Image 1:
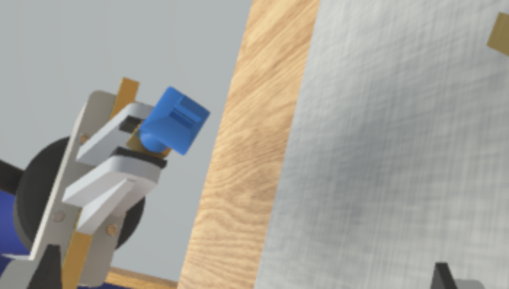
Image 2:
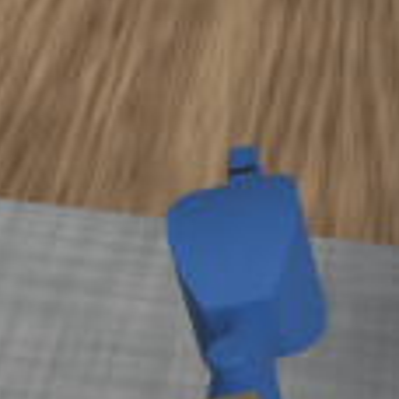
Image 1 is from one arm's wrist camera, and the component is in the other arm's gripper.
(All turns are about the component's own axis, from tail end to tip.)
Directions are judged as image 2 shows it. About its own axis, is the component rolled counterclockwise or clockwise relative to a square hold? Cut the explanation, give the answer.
Counterclockwise

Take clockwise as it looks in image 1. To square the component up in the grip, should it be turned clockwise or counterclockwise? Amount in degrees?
Counterclockwise, 16.5 degrees
